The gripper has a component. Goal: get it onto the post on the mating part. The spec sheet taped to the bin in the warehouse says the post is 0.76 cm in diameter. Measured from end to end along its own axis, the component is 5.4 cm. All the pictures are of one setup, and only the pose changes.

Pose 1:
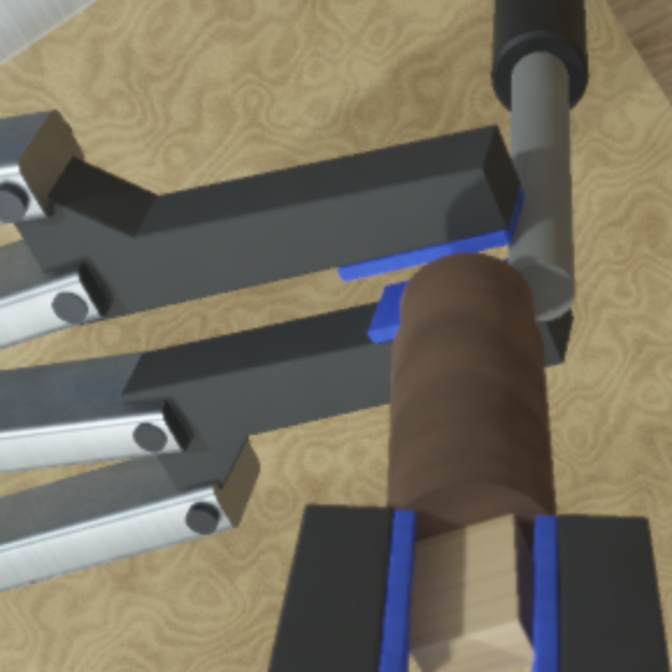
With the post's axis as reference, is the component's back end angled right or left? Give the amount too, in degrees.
2.4° right

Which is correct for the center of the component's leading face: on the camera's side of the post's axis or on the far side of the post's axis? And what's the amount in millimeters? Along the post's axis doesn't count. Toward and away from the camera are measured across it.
1 mm to the far side

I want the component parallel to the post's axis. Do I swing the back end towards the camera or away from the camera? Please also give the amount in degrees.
0.1° towards

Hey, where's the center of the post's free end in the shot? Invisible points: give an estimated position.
[541, 292]

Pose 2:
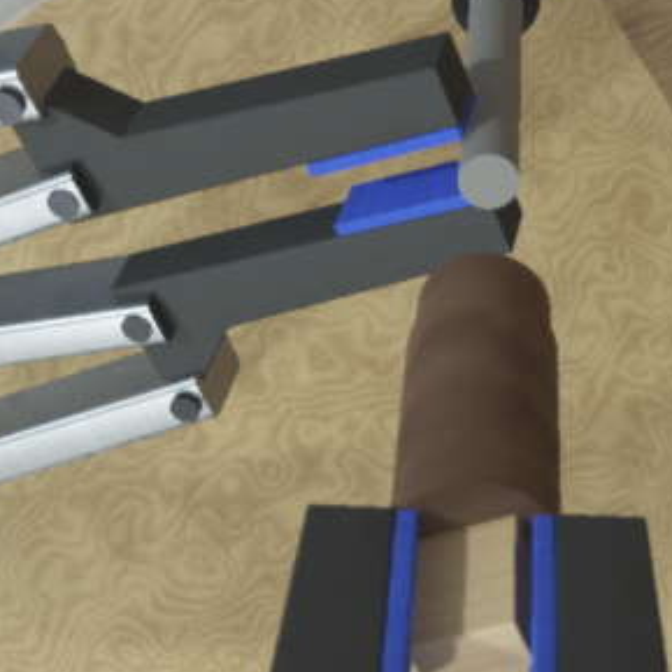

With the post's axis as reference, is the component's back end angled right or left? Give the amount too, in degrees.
0.0°

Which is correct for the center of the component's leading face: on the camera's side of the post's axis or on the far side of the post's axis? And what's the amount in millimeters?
0 mm

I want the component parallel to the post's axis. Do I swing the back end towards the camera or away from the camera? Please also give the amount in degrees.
0.0°

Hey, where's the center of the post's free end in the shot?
[488, 181]

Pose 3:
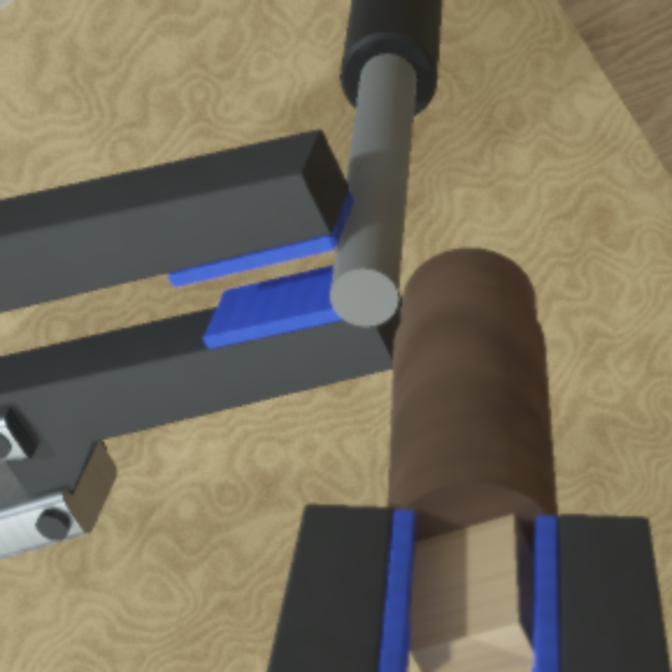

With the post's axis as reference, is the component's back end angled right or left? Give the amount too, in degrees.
1.5° right

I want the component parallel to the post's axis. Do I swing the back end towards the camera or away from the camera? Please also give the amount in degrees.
0.6° towards

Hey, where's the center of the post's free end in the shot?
[364, 298]
